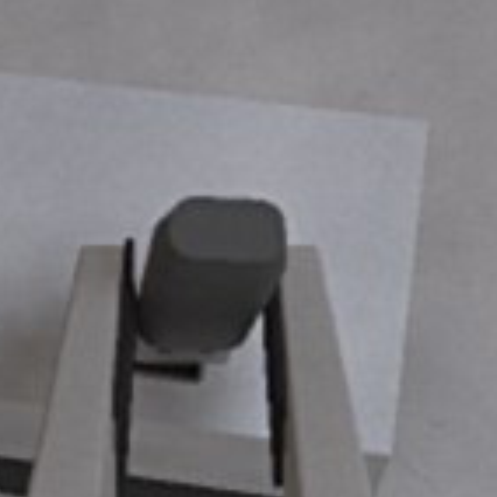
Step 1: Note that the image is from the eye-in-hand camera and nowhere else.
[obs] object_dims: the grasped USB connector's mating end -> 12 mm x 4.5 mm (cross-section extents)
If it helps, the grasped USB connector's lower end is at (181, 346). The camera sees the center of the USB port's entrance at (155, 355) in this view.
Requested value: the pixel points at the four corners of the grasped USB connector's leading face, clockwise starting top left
(135, 328), (227, 331), (227, 364), (134, 361)
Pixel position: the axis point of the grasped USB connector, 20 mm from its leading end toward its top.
(199, 300)
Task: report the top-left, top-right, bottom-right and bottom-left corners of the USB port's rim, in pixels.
(113, 332), (203, 344), (197, 379), (107, 366)
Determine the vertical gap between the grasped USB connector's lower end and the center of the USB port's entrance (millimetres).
6.4
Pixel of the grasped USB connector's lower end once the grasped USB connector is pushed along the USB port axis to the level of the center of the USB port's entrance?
(184, 360)
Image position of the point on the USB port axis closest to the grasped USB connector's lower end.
(150, 341)
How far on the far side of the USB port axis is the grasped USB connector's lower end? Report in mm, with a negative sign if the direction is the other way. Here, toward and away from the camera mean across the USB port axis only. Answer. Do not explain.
-1.8
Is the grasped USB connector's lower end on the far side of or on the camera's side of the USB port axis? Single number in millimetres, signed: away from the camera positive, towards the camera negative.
-1.8
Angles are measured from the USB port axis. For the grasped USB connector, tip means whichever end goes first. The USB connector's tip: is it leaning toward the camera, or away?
away
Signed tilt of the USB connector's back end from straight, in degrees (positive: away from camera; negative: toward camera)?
-4°
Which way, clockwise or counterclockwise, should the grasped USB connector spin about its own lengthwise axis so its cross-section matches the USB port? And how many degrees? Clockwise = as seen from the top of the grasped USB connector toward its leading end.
9° clockwise
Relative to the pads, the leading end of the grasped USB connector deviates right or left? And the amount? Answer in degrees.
7° left
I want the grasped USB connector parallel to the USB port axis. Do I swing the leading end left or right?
Right
